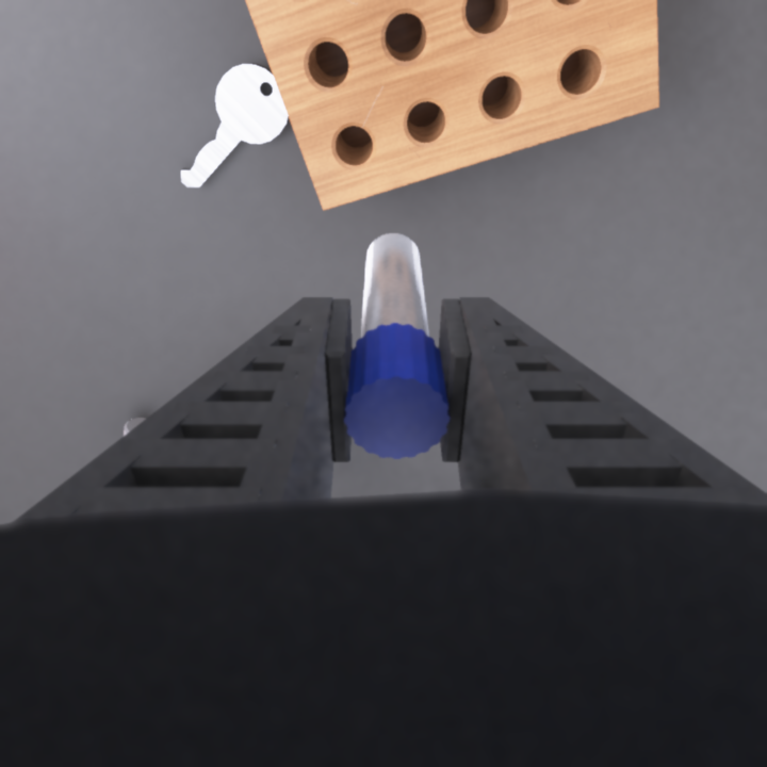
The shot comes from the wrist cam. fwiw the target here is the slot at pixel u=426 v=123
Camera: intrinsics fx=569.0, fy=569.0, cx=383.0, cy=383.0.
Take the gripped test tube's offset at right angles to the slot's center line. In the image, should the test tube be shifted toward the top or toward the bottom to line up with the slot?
Toward the top

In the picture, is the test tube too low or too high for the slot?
It's too low in the picture.

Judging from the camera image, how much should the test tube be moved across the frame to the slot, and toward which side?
10.0 mm toward the right

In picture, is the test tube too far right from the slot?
No

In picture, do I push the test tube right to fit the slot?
Yes
